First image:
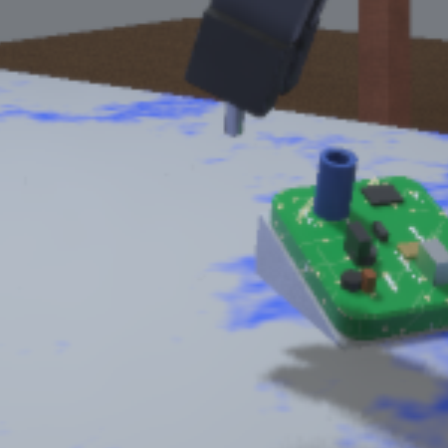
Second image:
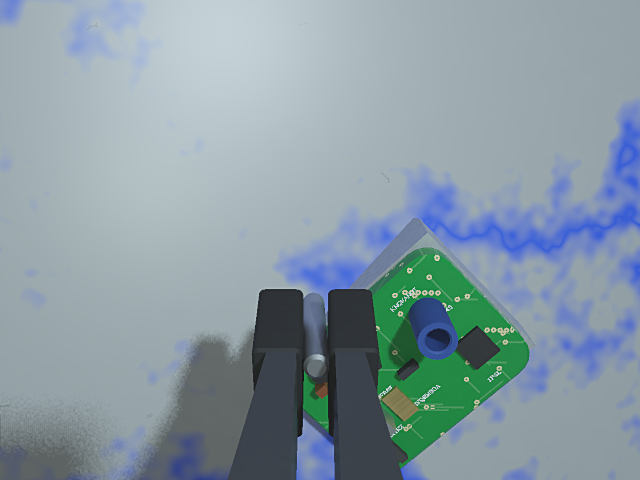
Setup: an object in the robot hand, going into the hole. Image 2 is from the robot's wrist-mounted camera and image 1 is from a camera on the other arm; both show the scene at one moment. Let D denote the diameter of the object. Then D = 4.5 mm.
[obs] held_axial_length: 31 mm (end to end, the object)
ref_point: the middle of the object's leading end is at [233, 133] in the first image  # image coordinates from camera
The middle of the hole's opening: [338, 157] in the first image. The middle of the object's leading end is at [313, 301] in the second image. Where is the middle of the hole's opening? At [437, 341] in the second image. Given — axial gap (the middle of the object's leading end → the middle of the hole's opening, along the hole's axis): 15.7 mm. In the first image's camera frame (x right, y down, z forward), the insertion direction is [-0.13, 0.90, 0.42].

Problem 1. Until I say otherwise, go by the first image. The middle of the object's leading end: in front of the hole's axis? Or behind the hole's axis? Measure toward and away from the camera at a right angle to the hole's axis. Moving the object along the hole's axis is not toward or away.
In front

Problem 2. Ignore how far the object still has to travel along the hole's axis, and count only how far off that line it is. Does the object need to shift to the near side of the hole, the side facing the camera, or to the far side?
far

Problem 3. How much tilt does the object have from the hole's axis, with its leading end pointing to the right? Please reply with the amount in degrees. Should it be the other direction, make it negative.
+1

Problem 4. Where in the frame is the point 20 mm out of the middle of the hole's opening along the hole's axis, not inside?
[348, 86]

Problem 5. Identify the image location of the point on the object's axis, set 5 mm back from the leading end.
[234, 113]

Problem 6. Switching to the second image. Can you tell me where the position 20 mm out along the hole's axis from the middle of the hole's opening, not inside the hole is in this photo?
[454, 381]

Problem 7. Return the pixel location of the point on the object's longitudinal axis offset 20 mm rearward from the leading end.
[315, 341]

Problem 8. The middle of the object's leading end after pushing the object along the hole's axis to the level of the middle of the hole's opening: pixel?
[312, 276]

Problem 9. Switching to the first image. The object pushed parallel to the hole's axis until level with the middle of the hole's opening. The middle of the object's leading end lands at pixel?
[227, 191]
